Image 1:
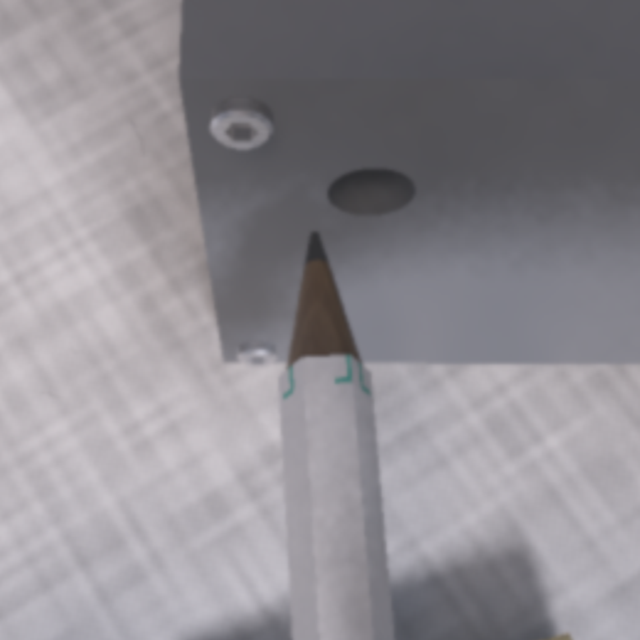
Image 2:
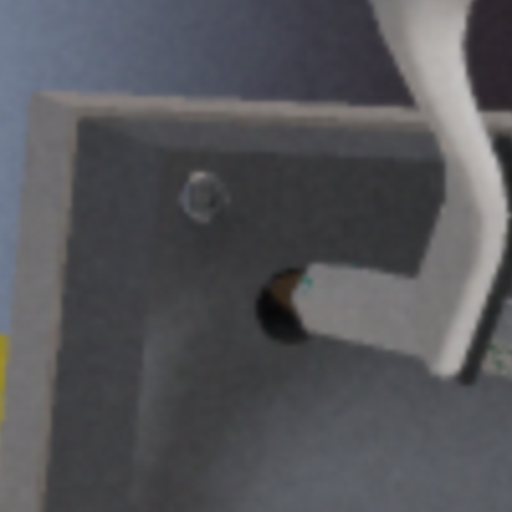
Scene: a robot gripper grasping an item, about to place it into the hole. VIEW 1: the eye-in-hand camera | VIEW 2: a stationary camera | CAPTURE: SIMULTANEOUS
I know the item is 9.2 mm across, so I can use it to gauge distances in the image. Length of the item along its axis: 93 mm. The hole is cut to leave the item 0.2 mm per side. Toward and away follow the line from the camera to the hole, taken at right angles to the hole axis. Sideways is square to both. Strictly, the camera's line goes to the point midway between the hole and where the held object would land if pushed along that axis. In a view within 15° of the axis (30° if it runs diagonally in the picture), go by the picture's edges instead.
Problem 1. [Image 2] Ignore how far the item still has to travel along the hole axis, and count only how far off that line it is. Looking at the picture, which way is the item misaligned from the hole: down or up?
Up

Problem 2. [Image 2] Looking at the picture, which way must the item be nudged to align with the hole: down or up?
Down

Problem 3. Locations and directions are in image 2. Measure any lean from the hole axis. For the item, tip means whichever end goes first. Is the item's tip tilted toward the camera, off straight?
Yes.

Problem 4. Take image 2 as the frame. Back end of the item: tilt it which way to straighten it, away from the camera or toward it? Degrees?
Toward the camera, 2°

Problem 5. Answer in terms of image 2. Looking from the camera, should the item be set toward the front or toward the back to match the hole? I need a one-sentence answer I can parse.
It should be set toward the back.

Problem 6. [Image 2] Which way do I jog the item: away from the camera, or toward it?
away
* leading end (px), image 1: (314, 233)
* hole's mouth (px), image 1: (371, 193)
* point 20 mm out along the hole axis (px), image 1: (374, 365)
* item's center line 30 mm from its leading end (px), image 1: (334, 510)
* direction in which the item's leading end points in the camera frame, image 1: [-0.05, -0.95, 0.32]
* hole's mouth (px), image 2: (292, 306)
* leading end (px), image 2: (268, 285)
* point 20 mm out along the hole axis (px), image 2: (354, 333)
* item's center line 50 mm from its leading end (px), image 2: (457, 326)
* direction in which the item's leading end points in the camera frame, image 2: [-0.35, -0.16, 0.92]
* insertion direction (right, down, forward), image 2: [-0.29, -0.22, 0.93]
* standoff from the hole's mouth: 6.9 mm
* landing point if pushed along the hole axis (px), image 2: (248, 276)
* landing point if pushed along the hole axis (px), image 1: (314, 174)

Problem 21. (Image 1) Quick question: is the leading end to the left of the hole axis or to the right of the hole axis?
left

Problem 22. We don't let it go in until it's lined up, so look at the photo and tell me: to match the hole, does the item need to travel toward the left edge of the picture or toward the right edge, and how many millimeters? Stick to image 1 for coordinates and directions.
Toward the right edge, 6.0 mm
